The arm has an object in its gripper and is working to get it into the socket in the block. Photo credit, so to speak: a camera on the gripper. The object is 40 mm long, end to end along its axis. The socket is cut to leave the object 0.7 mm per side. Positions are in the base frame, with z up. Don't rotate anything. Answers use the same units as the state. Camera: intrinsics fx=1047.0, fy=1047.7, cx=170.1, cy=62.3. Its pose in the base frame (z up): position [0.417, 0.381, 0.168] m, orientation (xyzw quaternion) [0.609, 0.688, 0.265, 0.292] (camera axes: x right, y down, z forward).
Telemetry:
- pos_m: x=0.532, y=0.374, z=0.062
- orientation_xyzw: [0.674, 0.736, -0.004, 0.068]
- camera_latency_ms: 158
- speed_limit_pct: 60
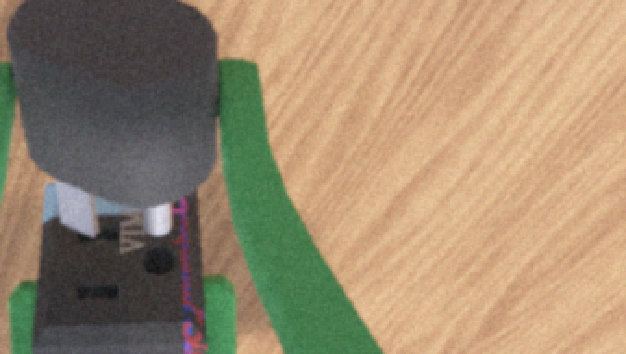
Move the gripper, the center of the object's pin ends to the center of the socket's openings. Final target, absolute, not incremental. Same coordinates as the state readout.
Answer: x=0.549, y=0.375, z=0.061
